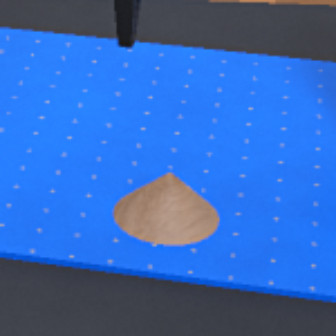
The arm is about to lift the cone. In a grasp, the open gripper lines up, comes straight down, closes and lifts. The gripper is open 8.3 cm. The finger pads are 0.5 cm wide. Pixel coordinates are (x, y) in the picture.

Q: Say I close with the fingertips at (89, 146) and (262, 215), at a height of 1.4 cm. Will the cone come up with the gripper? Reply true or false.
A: false
